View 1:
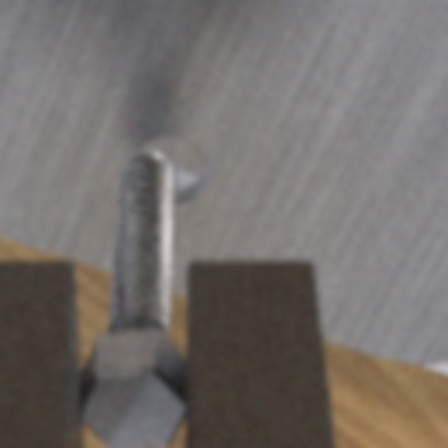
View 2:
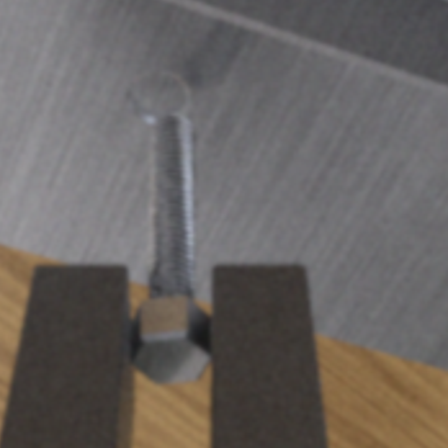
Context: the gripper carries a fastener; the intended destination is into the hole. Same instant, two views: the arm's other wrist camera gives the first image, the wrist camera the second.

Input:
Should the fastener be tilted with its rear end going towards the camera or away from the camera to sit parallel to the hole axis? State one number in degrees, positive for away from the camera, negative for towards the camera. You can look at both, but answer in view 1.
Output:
3
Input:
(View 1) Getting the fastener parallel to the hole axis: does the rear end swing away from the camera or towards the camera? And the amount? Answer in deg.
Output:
3 degrees away
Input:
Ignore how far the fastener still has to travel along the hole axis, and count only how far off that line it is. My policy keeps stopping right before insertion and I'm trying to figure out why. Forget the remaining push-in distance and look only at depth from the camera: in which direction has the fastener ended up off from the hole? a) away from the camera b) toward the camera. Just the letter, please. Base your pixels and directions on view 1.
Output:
b
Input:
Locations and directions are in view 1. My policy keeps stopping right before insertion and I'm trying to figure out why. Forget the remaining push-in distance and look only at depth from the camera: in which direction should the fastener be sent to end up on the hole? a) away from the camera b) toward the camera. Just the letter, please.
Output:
a
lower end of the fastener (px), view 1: [149, 174]
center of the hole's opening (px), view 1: [170, 172]
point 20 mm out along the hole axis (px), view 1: [166, 311]
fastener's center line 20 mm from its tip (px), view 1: [140, 305]
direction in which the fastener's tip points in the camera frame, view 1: [0.01, -0.59, 0.81]
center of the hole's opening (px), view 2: [158, 98]
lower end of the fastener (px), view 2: [173, 128]
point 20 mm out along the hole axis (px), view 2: [152, 216]
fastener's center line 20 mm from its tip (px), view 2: [171, 258]
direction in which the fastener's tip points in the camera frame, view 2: [-0.01, -0.76, 0.65]
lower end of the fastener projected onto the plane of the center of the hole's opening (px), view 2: [174, 111]
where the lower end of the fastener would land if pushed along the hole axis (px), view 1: [150, 154]
